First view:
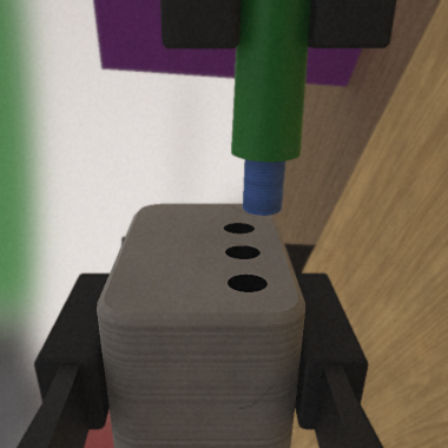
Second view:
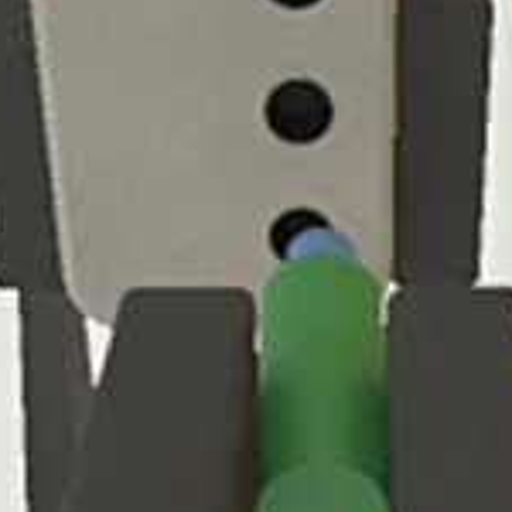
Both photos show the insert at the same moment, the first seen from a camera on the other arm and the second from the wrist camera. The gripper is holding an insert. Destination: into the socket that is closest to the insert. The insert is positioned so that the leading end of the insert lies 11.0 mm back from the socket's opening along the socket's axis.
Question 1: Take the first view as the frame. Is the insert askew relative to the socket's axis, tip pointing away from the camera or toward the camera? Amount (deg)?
Away, 2°

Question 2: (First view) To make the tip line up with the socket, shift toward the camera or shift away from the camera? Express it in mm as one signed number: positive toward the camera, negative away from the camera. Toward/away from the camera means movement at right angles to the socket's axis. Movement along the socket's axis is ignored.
3

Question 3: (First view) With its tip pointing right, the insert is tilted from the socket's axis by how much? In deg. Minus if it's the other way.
0
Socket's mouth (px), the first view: (247, 283)
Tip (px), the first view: (262, 208)
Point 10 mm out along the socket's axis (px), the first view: (249, 222)
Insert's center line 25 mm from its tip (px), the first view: (273, 19)
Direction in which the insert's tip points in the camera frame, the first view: [0.00, 0.86, 0.50]
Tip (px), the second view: (322, 257)
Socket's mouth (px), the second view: (301, 238)
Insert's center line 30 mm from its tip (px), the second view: (322, 465)
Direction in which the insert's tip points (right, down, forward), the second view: [-0.01, -0.54, 0.84]
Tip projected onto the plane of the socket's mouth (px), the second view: (323, 205)
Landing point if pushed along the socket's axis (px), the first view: (258, 274)

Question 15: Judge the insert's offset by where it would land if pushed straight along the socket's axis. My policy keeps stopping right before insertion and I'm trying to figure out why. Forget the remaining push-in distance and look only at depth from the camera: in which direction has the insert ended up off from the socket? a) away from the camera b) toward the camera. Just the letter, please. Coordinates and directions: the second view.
b

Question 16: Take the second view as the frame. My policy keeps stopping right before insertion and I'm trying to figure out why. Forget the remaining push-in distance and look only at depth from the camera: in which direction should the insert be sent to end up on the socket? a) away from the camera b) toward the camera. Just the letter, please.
a

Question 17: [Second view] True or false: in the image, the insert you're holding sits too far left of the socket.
False

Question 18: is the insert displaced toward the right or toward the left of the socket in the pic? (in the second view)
toward the right
